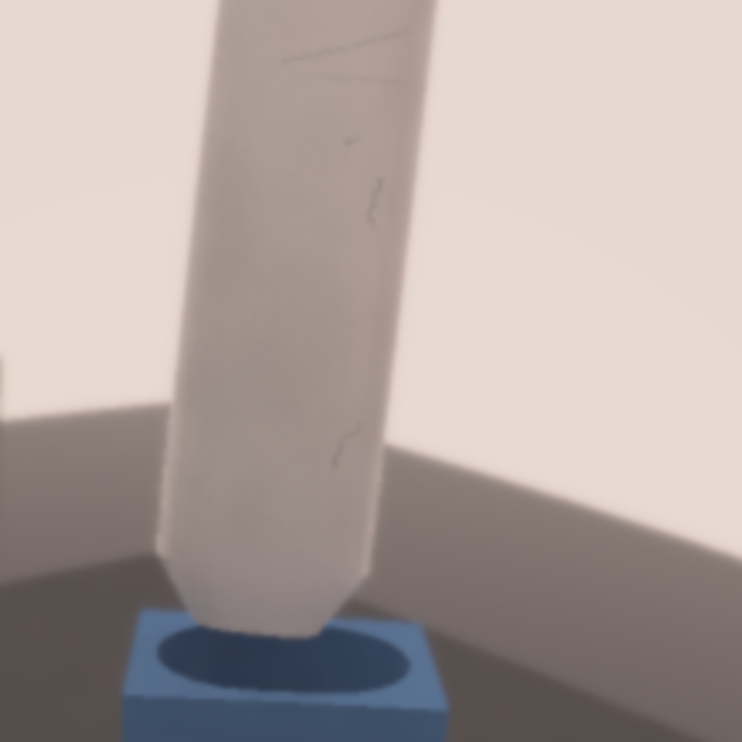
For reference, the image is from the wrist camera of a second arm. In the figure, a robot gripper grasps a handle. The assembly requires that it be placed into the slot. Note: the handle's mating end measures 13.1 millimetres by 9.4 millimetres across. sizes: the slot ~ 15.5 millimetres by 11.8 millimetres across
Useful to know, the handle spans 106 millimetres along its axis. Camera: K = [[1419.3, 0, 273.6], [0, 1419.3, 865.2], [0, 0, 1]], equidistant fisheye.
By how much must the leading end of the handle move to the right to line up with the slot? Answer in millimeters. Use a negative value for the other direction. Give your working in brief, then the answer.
Leading end at [255, 624], slot at [283, 655]
Gap along the axis ≈ 1.0 mm
Pushed straight in, it lands at [254, 640]
Its miss has a component of 29.9 px to the left
Scale that way ≈ 16.3 px/mm
Offset = 29.9 / 16.3 = 1.8 mm
So: 1.8
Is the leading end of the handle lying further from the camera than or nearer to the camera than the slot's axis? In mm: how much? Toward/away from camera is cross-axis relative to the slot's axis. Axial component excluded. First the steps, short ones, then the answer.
Leading end at [255, 624], slot at [283, 655]
Gap along the axis ≈ 1.0 mm
Pushed straight in, it lands at [254, 640]
Its miss has a component of 13.4 px further from the camera
Scale that way ≈ 5.67 px/mm
Offset = 13.4 / 5.67 = 2.4 mm
So: Further, 2.4 mm
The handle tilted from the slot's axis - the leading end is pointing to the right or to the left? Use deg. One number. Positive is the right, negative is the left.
-3
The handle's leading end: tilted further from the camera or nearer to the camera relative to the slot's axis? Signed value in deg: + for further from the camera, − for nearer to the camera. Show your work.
If it were straight, the handle would be seen about 70° from end-on
It's seen about 79° from end-on
Its rear end leans 79 - 70 = 9° further from the camera, so its leading end points nearer to the camera
So: -9
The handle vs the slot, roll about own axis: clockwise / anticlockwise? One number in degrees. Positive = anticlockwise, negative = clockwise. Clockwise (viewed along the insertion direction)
0
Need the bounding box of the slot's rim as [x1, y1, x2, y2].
[157, 622, 410, 693]
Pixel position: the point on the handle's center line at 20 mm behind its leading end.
[292, 302]
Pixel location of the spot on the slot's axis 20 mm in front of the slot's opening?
[304, 327]
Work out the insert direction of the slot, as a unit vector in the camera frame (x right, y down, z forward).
[-0.06, 0.87, 0.49]
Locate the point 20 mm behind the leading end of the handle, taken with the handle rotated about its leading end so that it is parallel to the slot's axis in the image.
[273, 302]
